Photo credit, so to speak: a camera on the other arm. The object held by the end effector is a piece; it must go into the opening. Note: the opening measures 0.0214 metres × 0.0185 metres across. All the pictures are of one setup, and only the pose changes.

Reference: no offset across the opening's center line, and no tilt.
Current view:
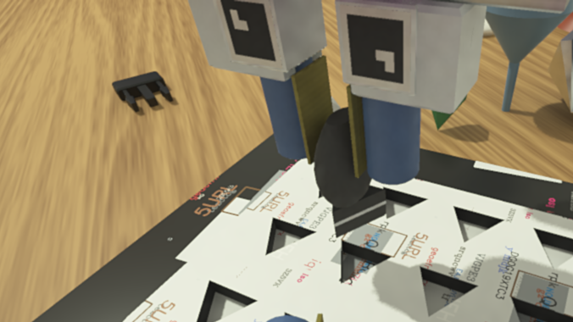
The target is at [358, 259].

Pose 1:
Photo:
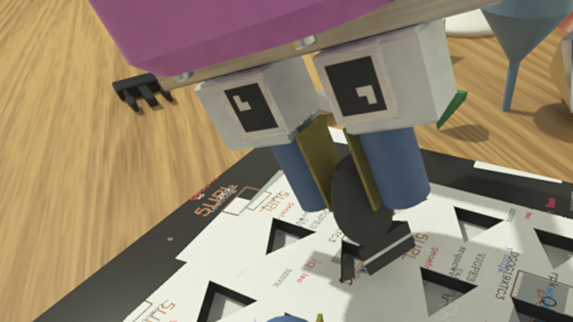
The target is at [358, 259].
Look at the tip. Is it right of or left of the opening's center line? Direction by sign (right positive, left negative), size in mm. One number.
9.6

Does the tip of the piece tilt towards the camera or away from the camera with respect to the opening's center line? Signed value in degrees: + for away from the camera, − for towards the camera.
-10

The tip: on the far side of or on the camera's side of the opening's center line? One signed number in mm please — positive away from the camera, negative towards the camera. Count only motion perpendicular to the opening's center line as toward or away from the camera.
-6.2

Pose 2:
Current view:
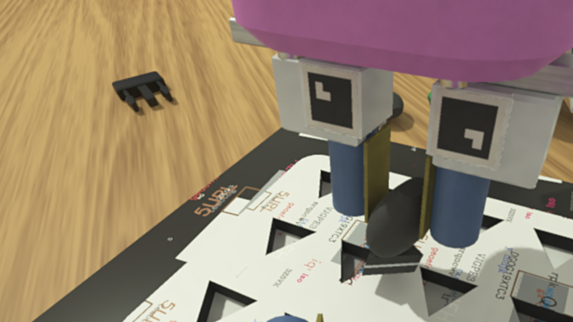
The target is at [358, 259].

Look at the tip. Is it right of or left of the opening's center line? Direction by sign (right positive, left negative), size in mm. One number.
9.2

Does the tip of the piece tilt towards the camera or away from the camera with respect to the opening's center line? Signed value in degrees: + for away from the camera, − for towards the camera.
8

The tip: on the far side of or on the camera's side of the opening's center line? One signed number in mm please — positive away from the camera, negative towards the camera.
-6.6

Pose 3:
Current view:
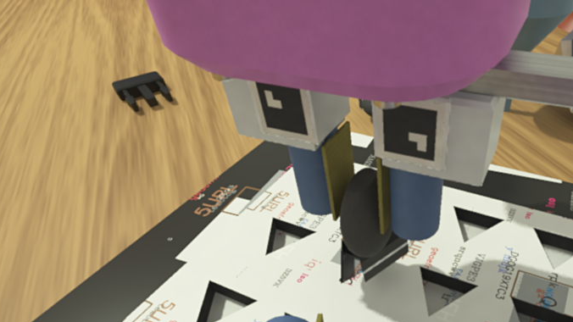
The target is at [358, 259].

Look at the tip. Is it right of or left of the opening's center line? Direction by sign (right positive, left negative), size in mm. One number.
7.1

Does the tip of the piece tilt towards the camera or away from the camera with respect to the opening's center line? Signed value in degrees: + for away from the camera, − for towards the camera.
5

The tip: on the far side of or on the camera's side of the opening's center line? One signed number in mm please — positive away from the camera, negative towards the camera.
-4.9

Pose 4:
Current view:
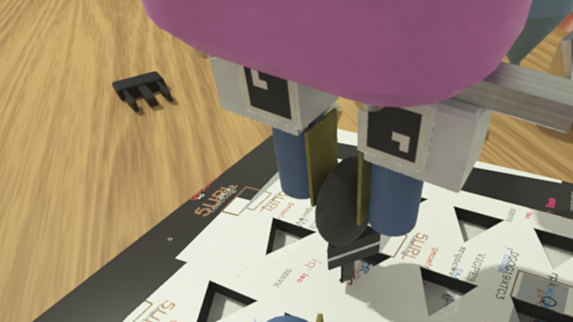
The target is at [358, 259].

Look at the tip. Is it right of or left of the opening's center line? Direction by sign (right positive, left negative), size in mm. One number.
-3.2

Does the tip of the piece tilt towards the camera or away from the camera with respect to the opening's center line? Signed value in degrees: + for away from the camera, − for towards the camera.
4

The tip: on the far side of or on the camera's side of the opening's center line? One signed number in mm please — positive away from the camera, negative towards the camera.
-2.5
